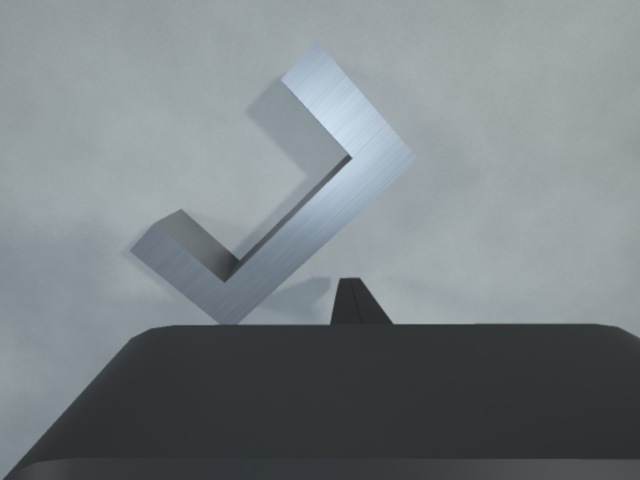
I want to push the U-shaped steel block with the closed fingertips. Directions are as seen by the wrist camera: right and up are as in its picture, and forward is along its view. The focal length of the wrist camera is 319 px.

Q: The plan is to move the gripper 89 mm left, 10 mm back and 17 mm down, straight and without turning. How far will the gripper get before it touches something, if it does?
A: About 28 mm
